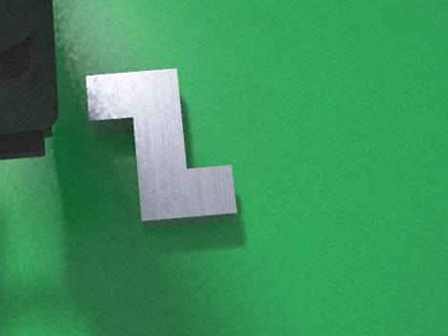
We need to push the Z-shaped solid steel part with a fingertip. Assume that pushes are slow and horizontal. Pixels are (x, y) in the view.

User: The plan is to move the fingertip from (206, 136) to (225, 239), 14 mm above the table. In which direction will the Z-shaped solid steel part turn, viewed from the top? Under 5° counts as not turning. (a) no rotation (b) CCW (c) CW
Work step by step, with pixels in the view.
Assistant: In the view, it goes mostly down.
The center of mass is at (159, 150).
The push's line passes right of the center of mass.
Pushing down, right of the center of mass, turns it clockwise.
Answer: c
